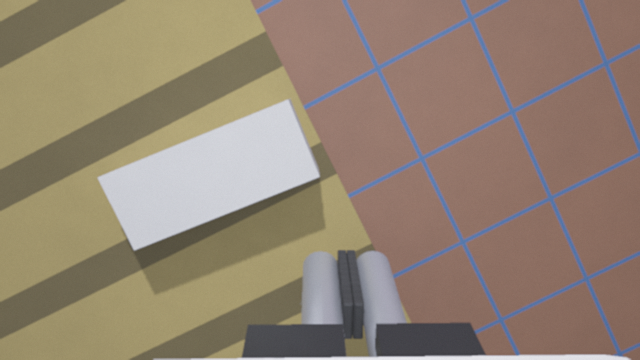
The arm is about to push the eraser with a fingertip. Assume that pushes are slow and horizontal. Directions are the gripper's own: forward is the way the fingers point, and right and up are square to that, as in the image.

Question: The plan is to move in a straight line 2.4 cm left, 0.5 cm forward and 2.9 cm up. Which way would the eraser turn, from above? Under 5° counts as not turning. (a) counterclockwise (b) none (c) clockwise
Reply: a
